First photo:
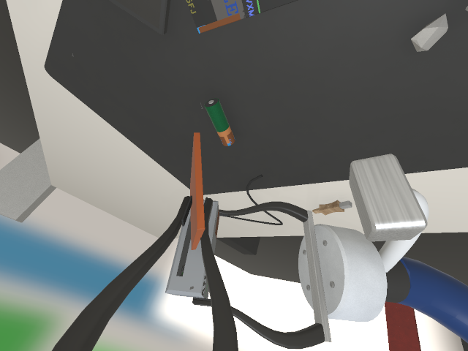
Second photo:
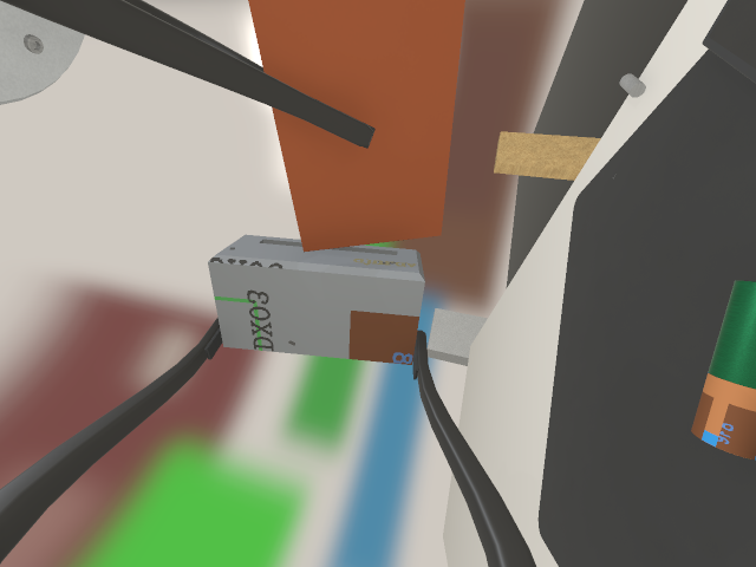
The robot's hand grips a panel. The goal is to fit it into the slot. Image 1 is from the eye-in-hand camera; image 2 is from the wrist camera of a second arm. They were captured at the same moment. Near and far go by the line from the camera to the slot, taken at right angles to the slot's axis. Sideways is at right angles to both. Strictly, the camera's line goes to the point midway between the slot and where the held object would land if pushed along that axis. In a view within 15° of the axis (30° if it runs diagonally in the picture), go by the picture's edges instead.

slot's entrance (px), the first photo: (187, 238)
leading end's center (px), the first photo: (192, 216)
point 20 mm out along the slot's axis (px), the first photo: (182, 230)
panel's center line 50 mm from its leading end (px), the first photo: (196, 193)
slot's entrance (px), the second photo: (328, 247)
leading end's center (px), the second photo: (373, 241)
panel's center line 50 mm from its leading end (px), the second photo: (364, 83)
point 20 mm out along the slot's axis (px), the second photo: (329, 193)
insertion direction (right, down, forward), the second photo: [-0.07, 0.89, 0.45]
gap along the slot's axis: 4.0 mm
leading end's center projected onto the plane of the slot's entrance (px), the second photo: (372, 251)
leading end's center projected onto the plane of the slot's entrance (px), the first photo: (193, 218)
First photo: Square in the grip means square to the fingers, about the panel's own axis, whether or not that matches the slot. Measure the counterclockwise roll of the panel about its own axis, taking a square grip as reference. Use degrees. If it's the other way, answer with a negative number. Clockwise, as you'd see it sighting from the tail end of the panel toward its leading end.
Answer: 13
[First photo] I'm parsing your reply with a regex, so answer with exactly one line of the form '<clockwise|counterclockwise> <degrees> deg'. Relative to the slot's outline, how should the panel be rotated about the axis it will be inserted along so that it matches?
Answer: clockwise 13 deg
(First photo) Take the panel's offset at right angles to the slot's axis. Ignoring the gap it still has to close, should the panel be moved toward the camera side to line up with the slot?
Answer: Yes
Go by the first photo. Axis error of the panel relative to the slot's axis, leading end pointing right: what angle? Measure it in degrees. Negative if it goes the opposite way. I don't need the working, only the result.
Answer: -7
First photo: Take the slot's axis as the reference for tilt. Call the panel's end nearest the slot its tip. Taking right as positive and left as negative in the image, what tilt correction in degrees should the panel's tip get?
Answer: 7°
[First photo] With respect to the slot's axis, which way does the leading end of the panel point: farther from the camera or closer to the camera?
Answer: farther
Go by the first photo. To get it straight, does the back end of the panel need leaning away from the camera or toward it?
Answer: Away from the camera
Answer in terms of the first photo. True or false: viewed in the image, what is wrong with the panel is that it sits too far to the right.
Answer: True
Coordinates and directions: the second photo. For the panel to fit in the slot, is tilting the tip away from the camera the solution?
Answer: No
